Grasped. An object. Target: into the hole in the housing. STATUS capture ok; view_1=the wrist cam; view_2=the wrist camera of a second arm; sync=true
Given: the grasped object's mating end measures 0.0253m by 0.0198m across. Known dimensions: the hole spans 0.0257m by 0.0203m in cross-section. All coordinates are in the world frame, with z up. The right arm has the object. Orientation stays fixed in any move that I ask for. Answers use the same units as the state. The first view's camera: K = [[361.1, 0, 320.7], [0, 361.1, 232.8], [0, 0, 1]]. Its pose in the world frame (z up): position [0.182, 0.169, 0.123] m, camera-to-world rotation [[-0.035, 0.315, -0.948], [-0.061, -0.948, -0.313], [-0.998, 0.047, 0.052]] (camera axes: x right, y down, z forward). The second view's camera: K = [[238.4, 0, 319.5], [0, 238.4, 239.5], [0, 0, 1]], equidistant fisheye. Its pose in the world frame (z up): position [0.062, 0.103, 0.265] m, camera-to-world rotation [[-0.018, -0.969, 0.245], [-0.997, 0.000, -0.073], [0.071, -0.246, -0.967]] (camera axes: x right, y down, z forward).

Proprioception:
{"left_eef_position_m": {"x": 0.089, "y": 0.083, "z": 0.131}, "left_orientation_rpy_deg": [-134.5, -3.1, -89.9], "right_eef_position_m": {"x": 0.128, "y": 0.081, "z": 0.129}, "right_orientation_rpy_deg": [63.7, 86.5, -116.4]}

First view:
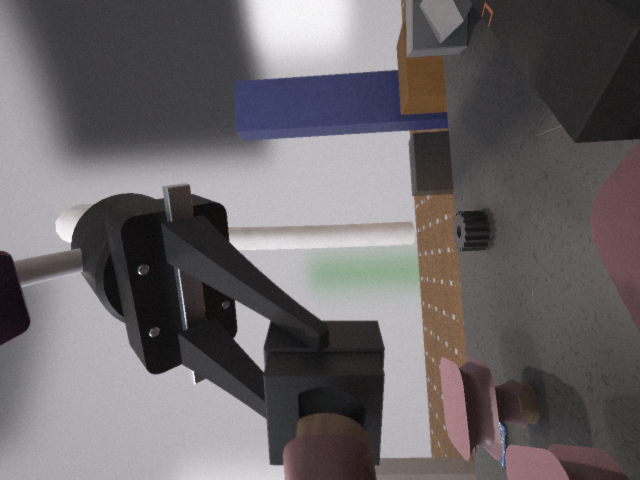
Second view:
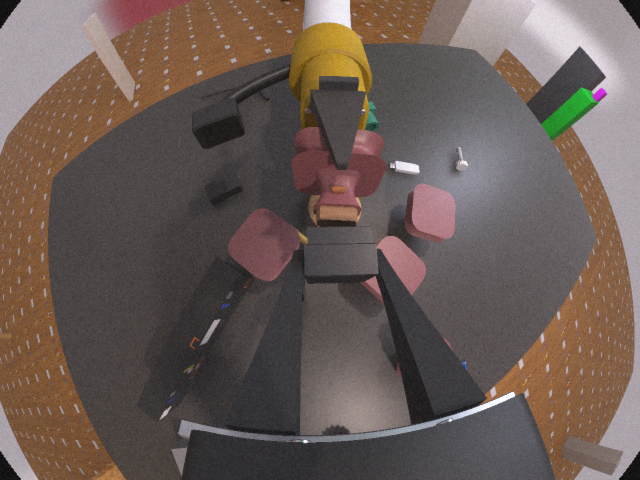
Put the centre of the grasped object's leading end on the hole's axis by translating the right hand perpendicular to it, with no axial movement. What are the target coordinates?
{"x": 0.128, "y": 0.081, "z": 0.129}

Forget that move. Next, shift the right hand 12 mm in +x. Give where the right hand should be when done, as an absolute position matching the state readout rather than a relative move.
{"x": 0.140, "y": 0.081, "z": 0.129}
